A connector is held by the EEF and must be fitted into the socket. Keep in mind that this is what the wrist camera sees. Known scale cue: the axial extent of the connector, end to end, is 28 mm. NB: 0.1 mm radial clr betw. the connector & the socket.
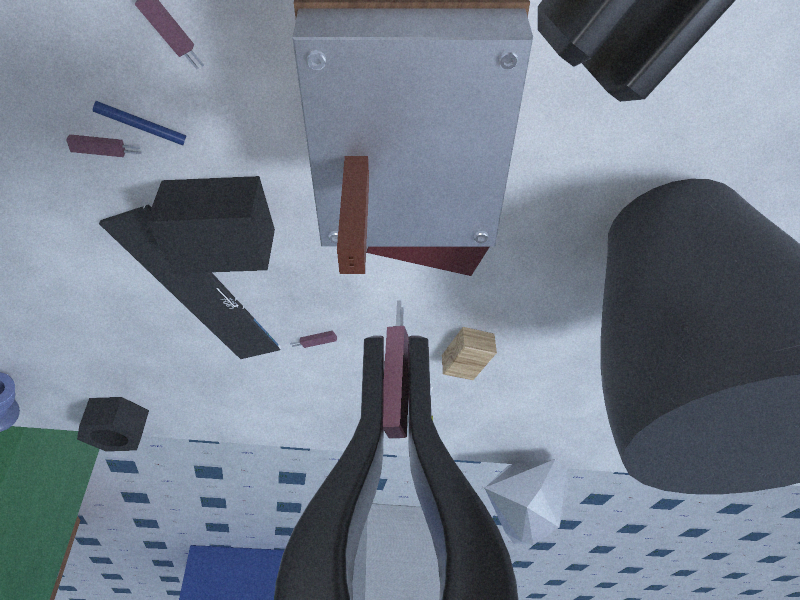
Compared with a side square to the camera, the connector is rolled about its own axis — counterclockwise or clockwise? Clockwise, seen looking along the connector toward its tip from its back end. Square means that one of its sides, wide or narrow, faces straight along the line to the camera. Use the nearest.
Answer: counterclockwise

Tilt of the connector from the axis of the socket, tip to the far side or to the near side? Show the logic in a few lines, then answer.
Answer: If it were straight, the connector would be seen about 51° from end-on
It's seen about 57° from end-on
Its back end leans 57 - 51 = 6° to the far side, so its tip points to the near side
Answer: near side

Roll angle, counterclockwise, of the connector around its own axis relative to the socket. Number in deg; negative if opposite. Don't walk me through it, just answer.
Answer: 12

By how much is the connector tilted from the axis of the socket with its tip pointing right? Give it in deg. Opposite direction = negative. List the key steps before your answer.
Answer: Tip at (400, 304)
20 mm back along its center line: (395, 393)
If it were straight, that would be at (401, 389)
The difference has a component of 4.6 px left
At about 5.35 px/mm, that's 4.6 / 5.35 = 0.9 mm
Its back end leans asin(0.9 / 20) = 3° that way, so its tip points right
Answer: 3

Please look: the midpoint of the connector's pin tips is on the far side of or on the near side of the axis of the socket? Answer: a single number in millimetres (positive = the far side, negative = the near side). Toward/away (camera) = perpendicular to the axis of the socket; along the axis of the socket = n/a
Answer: -18.3

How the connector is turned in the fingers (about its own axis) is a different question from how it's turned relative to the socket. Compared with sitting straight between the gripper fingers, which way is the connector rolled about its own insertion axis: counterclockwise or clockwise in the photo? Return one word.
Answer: counterclockwise
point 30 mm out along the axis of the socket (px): (345, 358)
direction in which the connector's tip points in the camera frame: [0.05, -0.83, 0.56]
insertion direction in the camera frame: [0.00, -0.78, 0.63]
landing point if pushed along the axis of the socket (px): (400, 210)
